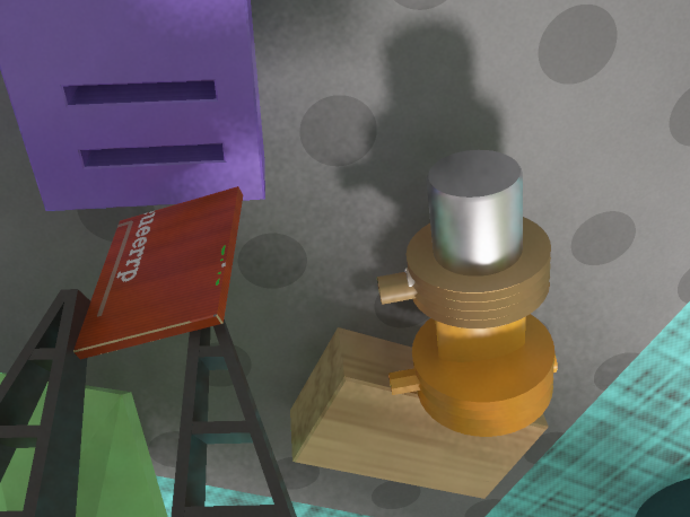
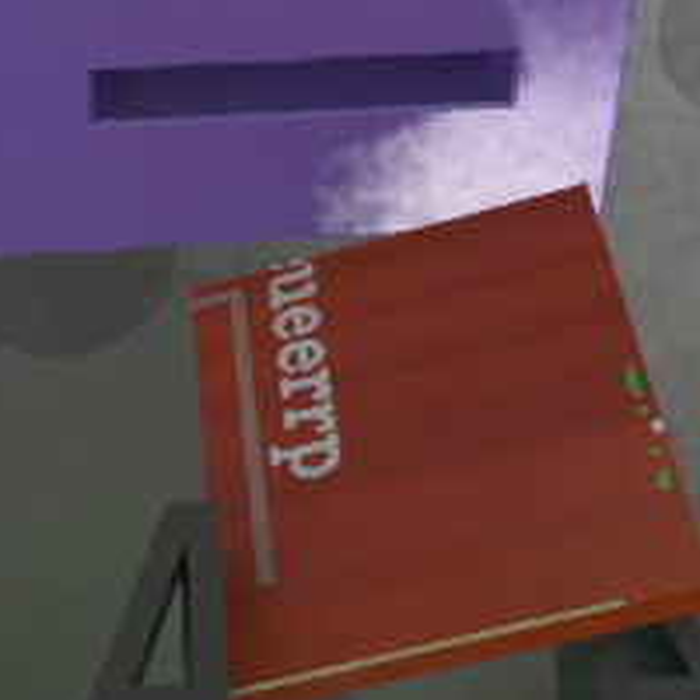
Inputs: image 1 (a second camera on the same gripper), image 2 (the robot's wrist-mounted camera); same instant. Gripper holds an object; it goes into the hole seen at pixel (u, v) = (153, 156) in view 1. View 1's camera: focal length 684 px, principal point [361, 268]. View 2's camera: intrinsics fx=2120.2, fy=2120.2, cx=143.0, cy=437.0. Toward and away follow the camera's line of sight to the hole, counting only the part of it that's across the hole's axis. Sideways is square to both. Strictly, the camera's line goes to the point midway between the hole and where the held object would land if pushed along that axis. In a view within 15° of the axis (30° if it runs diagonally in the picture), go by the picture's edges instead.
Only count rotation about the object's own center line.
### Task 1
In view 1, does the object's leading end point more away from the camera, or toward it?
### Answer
away
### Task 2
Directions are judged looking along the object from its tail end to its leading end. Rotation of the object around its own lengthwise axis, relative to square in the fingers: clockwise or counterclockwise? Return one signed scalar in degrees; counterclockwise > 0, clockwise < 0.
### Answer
19
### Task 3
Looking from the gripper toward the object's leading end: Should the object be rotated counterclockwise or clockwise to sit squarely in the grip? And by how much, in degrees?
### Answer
clockwise, 19°
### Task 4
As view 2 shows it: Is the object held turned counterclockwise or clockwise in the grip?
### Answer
counterclockwise
